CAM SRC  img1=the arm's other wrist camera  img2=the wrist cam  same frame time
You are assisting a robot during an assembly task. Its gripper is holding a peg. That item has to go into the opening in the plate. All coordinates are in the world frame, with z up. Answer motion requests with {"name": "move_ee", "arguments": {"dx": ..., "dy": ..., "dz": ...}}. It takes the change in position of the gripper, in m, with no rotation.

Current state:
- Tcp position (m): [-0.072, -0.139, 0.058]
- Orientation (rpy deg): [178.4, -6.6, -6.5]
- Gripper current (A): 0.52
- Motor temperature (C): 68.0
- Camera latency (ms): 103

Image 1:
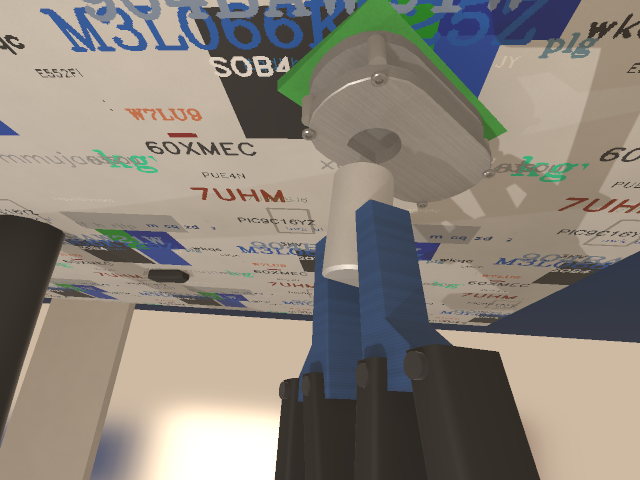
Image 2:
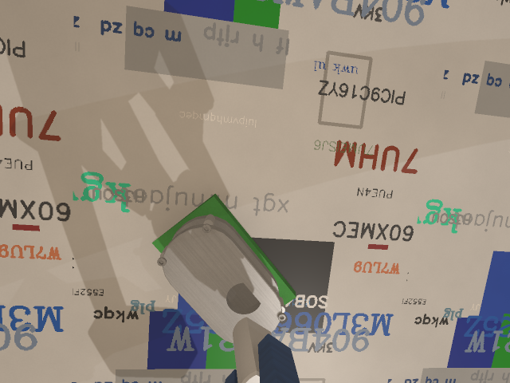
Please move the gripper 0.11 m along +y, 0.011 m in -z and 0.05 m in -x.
{"name": "move_ee", "arguments": {"dx": -0.050, "dy": 0.110, "dz": -0.011}}
